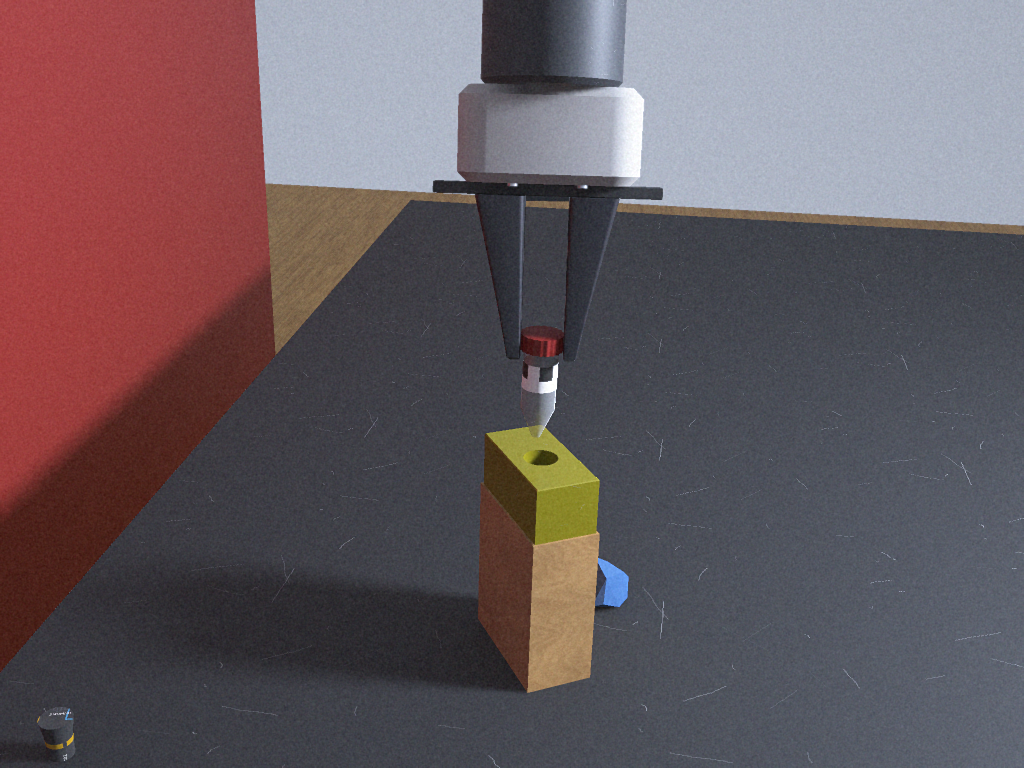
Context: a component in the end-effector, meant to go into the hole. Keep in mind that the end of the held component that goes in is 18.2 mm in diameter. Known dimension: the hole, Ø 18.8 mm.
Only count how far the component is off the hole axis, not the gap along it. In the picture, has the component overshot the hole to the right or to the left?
It has overshot to the left.
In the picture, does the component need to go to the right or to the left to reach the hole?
It needs to go to the right.
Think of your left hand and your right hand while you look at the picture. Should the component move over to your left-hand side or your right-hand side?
It should move over to the right-hand side.
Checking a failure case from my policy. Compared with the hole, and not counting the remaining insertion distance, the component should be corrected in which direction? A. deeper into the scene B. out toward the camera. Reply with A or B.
B
